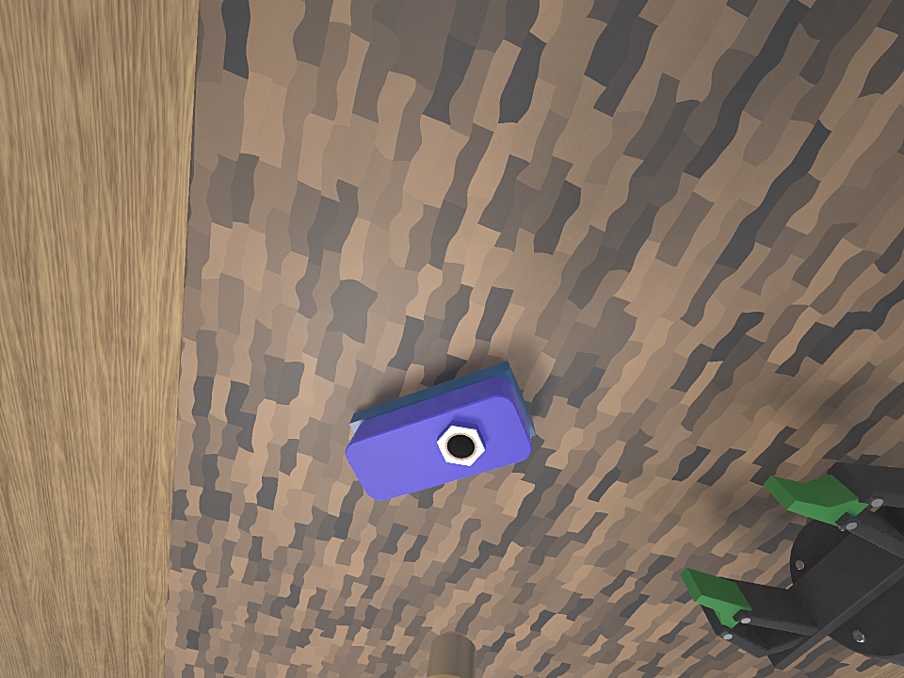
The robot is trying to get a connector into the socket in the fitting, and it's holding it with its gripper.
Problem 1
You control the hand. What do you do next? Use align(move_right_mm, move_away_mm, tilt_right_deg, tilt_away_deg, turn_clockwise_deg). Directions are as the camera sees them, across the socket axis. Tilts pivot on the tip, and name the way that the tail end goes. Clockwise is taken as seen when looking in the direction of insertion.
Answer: align(-5.0, -4.3, 1, 0, 0)
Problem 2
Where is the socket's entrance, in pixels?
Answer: [460, 446]
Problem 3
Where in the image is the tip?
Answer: [454, 642]
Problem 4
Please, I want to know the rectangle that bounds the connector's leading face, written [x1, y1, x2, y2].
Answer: [438, 631, 469, 653]
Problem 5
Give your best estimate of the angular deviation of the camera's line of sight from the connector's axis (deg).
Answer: 56
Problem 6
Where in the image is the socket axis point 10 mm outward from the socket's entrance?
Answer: [459, 459]
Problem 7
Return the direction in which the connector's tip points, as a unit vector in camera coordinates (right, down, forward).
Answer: [0.10, -0.33, 0.94]
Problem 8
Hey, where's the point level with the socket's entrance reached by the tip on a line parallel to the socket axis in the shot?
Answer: [470, 455]
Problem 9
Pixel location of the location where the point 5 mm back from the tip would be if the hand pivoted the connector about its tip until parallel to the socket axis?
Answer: [452, 661]
